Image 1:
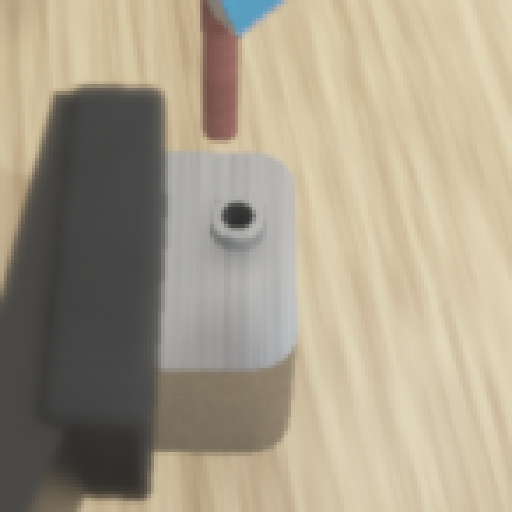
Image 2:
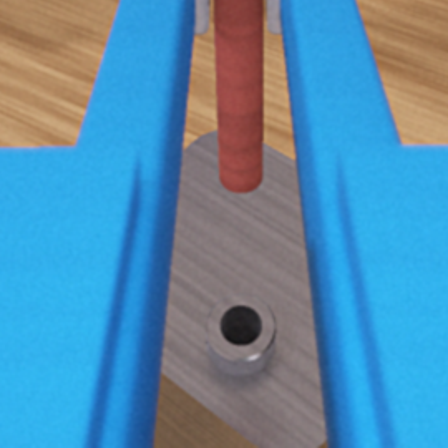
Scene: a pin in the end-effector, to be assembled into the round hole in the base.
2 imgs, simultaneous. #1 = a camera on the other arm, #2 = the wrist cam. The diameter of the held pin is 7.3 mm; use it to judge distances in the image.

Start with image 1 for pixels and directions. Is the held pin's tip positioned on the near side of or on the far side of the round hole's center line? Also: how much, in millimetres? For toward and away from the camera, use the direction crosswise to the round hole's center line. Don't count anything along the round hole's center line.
2.3 mm to the near side

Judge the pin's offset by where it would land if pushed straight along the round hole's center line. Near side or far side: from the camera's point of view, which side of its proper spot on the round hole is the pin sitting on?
Near side

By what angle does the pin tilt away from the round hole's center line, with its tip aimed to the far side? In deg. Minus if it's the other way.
0
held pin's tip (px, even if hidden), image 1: [220, 131]
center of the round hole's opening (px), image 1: [238, 215]
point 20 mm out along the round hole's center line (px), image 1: [238, 163]
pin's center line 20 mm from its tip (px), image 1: [220, 66]
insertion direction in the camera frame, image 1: [0.03, 0.71, 0.70]
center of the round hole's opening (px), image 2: [241, 325]
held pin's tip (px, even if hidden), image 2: [241, 178]
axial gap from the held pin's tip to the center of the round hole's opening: 33.9 mm
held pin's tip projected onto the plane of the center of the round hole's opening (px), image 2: [242, 303]
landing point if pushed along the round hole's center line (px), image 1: [222, 224]
